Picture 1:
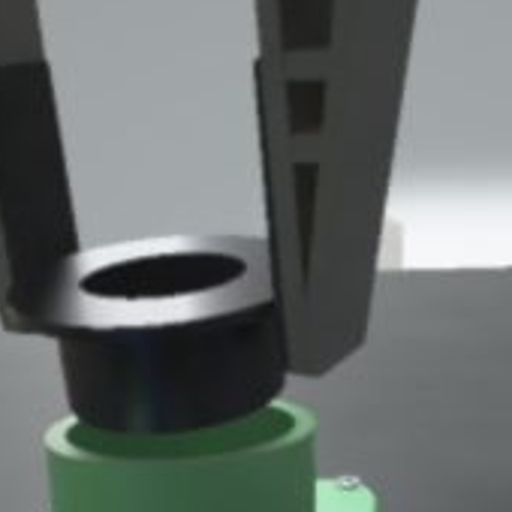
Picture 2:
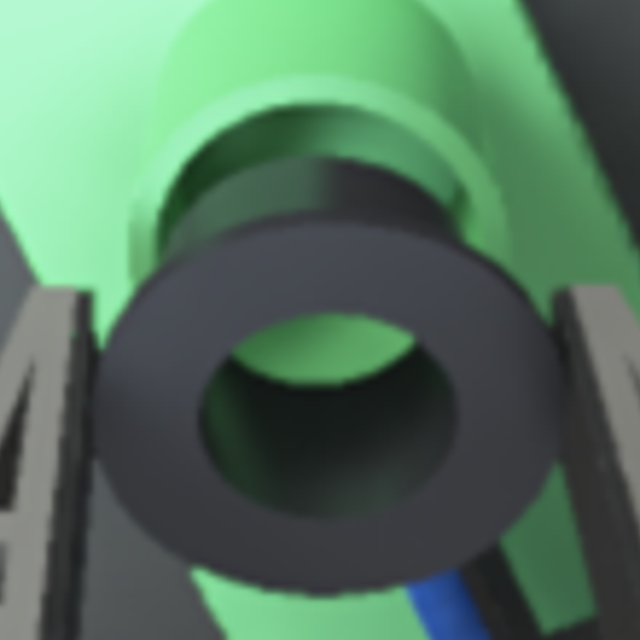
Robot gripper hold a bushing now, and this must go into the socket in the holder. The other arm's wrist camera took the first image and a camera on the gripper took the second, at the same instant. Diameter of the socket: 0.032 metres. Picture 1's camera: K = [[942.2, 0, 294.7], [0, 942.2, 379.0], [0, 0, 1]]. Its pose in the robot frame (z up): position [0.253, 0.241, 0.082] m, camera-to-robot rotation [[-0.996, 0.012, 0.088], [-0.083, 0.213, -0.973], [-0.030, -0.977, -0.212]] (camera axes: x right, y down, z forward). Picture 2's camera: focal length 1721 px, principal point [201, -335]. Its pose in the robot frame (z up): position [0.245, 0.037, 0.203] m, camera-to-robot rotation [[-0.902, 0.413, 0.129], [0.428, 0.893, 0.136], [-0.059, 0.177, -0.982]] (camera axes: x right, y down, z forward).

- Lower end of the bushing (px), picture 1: [178, 386]
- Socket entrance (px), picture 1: [181, 425]
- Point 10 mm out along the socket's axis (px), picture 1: [177, 355]
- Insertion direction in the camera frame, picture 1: [0.03, 0.98, 0.21]
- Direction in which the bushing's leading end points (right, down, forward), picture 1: [0.07, 0.92, 0.38]
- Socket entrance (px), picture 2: [317, 256]
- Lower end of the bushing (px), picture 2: [317, 288]
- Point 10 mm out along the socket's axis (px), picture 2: [317, 312]
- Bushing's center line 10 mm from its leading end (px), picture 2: [324, 366]
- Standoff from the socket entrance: 5.6 mm
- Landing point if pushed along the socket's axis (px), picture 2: [317, 258]
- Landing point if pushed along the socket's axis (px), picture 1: [180, 425]

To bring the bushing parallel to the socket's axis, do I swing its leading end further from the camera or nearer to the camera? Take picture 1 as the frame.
Nearer

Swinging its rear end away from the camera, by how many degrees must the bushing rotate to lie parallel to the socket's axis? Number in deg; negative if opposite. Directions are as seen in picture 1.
10

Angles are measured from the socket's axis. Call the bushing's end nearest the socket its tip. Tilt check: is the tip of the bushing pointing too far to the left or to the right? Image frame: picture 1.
right

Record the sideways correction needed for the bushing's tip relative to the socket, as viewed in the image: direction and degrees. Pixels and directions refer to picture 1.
Left, 4°

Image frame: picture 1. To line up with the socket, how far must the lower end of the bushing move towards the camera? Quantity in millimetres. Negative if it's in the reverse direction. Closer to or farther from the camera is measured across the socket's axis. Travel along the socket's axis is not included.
-0.2
